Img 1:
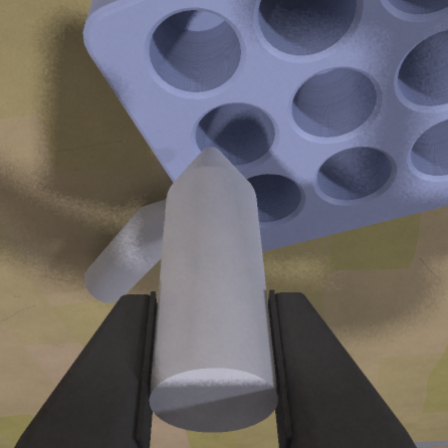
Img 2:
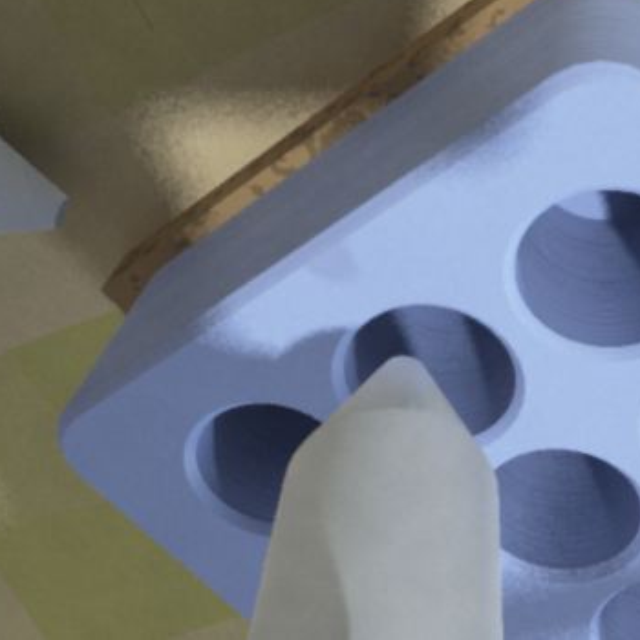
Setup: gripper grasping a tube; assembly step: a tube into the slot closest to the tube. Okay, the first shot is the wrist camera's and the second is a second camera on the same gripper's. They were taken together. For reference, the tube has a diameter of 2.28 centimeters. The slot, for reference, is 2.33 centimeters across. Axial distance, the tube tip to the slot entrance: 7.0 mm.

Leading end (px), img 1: (210, 155)
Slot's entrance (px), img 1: (235, 139)
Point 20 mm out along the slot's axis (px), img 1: (238, 188)
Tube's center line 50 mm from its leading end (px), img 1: (212, 294)
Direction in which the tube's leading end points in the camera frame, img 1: [-0.01, -0.67, 0.74]
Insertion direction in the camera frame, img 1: [-0.01, -0.75, 0.67]
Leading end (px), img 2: (403, 374)
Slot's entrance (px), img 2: (427, 382)
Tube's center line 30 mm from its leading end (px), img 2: (384, 566)
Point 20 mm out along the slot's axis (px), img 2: (403, 495)
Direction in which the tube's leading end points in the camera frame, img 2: [0.00, -0.43, 0.90]
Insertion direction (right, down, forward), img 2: [0.10, -0.45, 0.89]
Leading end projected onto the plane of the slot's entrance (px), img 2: (412, 340)
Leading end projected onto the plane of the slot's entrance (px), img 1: (210, 138)
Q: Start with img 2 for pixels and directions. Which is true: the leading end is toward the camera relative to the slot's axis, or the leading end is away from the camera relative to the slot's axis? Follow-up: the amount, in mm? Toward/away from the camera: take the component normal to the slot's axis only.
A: Toward, 6.3 mm
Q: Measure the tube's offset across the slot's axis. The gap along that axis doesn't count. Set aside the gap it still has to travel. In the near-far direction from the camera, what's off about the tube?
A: It's too near the camera.
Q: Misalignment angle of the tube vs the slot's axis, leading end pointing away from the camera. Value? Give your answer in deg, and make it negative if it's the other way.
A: 3
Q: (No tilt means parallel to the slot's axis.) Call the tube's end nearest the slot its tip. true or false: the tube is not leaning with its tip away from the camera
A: false
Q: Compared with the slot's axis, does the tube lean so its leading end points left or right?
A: Left
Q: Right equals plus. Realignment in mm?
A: 3.3 mm
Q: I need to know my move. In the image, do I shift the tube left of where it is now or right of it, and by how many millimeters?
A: Right of it, 3.3 mm
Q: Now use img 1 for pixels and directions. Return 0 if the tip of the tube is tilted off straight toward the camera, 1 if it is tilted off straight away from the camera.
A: 1
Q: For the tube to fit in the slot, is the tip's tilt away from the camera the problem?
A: Yes
